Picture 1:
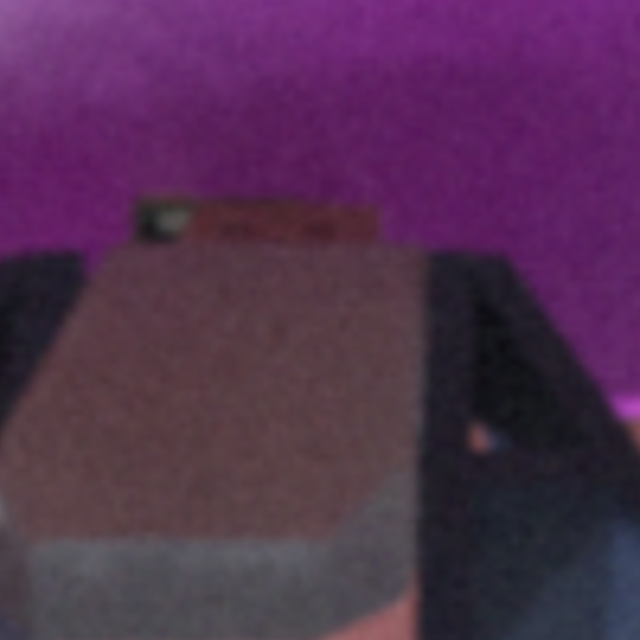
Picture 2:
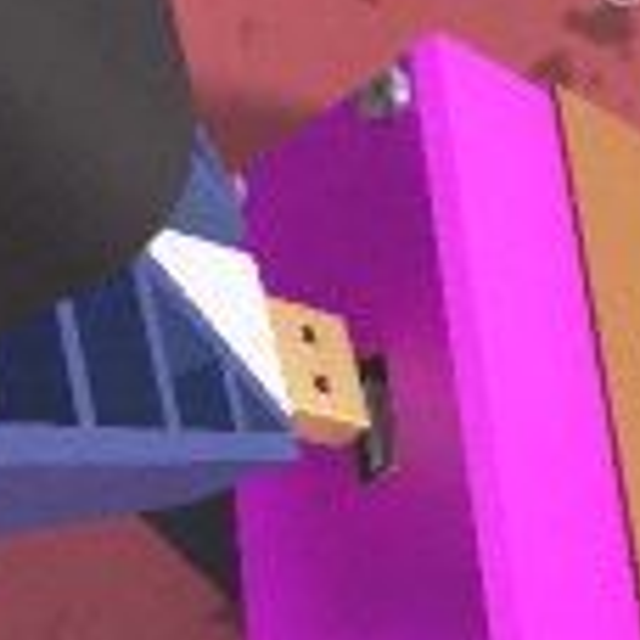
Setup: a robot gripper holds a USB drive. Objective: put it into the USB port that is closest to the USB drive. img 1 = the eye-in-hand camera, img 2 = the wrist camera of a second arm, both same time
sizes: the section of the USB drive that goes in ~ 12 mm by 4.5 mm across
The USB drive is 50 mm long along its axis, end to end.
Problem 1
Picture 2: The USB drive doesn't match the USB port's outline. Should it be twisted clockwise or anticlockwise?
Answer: clockwise

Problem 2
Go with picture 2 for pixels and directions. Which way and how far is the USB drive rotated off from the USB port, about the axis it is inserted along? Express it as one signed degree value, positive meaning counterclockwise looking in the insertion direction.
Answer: +3.6°

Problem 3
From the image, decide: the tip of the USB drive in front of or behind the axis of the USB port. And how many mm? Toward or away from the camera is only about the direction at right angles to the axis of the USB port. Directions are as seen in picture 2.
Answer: behind, 3.0 mm

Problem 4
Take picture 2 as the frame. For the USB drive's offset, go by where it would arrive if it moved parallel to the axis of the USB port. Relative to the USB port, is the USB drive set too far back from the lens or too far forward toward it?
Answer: Too far back from the lens, 3.0 mm.

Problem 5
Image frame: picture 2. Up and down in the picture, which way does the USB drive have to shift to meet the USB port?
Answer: Down

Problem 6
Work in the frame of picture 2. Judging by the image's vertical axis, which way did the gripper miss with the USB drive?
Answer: Up

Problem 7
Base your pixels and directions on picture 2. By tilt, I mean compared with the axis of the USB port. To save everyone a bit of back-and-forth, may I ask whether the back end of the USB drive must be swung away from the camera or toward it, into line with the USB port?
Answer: Away

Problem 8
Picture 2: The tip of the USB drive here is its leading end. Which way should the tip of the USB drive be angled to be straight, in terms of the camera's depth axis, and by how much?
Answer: Toward the camera, 4.0°
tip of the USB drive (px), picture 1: (286,238)
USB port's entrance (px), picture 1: (233,240)
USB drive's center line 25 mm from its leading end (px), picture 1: (245,376)
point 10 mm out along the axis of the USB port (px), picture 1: (233,290)
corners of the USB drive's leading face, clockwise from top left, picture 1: (192,204), (380,204), (380,272), (193,272)
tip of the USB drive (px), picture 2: (342,383)
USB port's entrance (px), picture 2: (372,417)
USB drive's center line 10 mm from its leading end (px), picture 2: (265,362)
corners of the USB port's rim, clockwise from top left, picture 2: (347,371), (384,349), (397,464), (359,486)
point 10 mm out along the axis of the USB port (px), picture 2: (294,385)
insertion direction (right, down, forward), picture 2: [0.76, 0.26, 0.60]
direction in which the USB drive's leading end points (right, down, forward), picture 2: [0.75, 0.15, 0.64]
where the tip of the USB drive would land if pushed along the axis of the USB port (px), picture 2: (361,390)
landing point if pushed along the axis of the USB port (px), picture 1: (285,226)

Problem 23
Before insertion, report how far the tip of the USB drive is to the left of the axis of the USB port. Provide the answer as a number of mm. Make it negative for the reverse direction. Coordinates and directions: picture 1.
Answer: -3.5

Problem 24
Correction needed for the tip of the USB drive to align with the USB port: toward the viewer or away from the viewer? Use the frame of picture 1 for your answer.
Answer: away

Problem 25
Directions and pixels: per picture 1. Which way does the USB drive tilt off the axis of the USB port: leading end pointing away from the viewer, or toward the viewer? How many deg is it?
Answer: away, 1.1°
